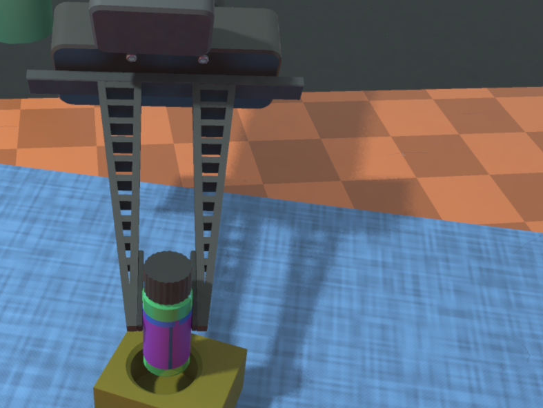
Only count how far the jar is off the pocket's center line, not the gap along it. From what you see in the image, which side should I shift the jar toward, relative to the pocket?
The left
